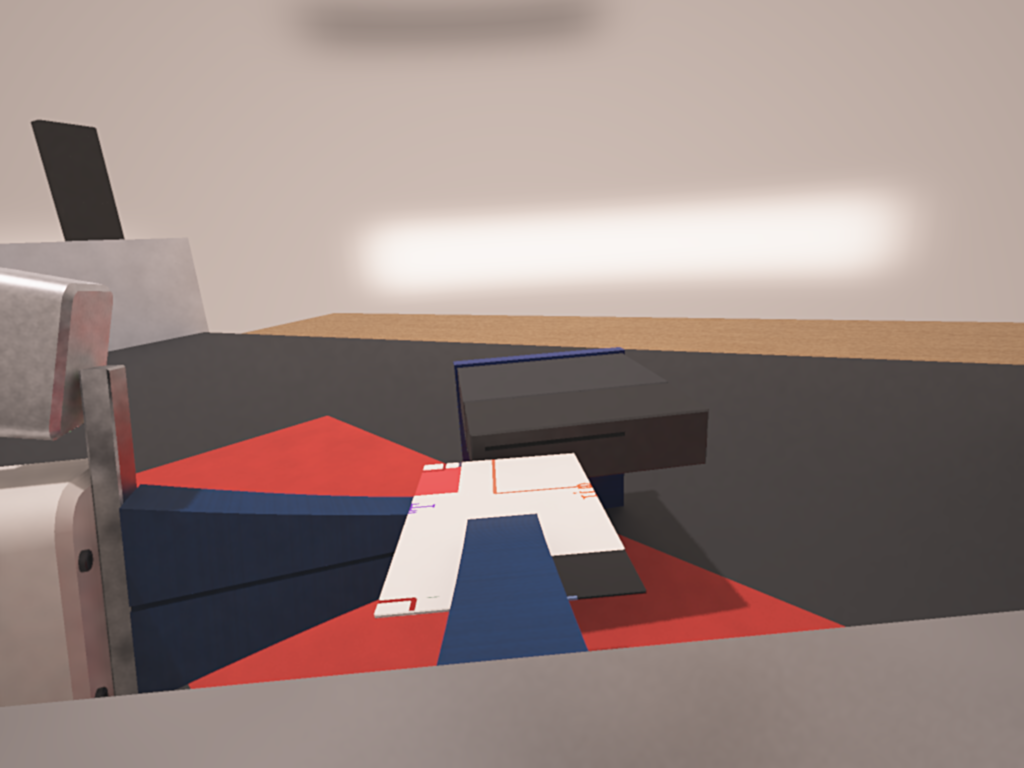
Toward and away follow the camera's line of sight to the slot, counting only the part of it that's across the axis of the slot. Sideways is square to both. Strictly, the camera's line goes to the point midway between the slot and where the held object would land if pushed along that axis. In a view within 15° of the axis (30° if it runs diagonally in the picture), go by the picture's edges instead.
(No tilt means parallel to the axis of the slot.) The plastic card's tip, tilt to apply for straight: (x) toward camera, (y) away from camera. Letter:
x
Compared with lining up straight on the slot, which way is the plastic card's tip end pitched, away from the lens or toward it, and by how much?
Away from the lens, 7°
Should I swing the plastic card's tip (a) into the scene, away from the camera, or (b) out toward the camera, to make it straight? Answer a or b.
b
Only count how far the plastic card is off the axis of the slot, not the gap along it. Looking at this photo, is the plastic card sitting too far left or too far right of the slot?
It's sitting too far left.
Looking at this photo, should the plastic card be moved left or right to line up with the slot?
It should be moved right.
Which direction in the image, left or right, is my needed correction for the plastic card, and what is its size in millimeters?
Right, 22.1 mm
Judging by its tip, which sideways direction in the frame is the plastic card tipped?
Right
